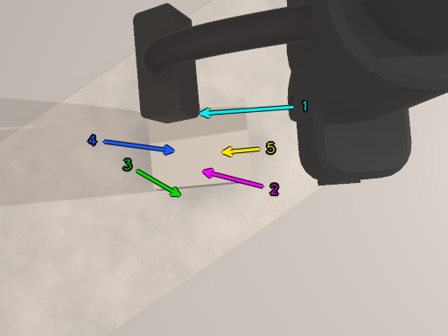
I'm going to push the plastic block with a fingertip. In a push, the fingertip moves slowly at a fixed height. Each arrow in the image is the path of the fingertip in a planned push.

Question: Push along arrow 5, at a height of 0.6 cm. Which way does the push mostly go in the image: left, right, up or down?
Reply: left

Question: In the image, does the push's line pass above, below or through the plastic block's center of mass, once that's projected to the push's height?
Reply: Through it

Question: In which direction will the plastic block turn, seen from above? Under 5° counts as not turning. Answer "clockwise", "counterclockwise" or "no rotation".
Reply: no rotation
